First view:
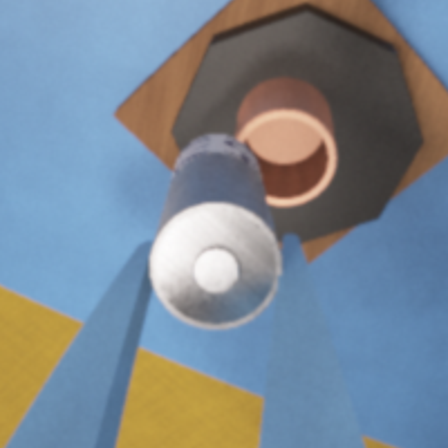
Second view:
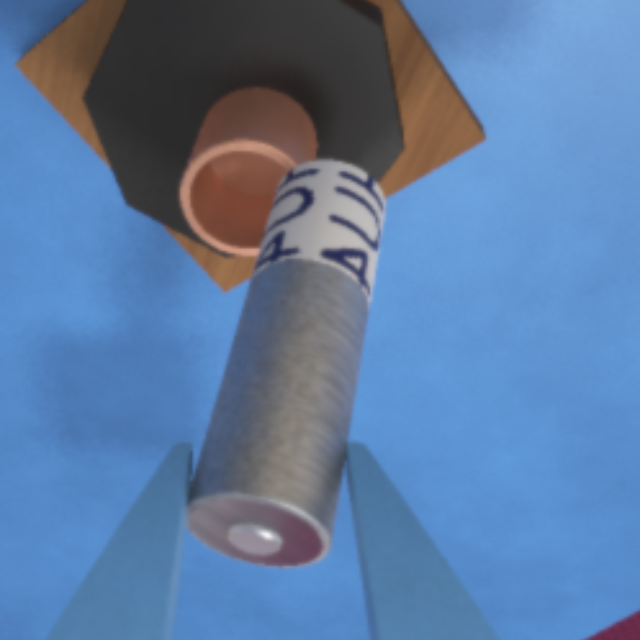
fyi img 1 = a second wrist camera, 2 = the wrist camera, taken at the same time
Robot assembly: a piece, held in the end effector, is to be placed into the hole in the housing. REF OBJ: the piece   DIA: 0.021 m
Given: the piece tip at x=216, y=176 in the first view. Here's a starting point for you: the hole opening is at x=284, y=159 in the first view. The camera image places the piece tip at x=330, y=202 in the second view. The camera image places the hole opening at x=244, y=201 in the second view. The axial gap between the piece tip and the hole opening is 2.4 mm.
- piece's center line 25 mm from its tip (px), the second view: x=308, y=298
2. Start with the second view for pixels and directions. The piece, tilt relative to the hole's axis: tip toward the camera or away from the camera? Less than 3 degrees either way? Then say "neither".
toward
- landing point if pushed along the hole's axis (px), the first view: x=217, y=172
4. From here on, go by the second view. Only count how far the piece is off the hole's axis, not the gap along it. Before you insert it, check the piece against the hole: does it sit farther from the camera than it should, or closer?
Closer
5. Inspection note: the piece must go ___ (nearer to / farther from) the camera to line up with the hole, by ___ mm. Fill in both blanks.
Farther from, 4 mm
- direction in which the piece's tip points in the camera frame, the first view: [-0.20, -0.31, 0.93]
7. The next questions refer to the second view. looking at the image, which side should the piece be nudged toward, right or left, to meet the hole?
left
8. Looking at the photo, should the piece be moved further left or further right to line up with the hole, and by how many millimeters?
Further left, 16 mm
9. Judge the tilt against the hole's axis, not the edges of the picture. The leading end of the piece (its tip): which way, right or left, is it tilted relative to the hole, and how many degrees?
Right, 4.4°
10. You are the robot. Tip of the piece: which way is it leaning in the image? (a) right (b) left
a
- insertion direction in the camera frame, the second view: [0.12, -0.61, 0.79]
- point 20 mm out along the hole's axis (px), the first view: x=284, y=195
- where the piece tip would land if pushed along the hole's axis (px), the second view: x=330, y=196
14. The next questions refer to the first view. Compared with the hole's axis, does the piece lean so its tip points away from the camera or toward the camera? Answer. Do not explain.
away
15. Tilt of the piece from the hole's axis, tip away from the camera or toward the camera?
away
